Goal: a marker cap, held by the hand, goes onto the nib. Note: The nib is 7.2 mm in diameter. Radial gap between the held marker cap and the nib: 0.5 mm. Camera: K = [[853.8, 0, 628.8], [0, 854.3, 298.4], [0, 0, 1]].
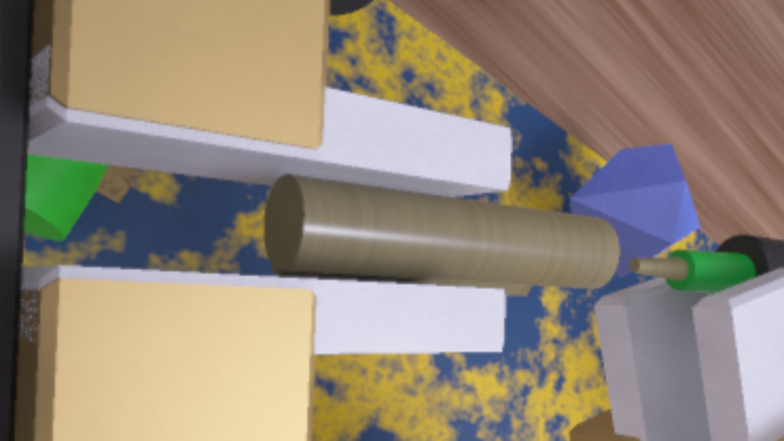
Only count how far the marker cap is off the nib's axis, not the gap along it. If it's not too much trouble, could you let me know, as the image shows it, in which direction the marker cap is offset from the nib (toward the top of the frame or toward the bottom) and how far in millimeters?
Toward the top of the frame, 1.2 mm

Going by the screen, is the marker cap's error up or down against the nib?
The error is up on the screen.

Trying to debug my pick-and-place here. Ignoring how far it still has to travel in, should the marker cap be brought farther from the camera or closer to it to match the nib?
Closer

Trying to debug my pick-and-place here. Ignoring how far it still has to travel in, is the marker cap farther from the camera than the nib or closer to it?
Farther

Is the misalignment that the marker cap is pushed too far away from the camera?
Yes
